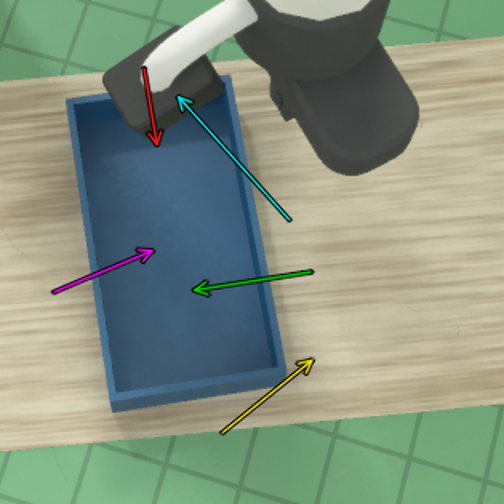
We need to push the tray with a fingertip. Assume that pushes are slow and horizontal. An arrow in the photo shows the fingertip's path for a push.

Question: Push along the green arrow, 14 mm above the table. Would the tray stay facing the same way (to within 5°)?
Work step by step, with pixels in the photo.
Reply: The push goes from (311, 271) to (194, 290).
In the photo, it goes mostly left.
The center of mass is at (172, 243).
The push's line passes below the center of mass.
Pushing left, below the center of mass, turns it clockwise.
Answer: No.
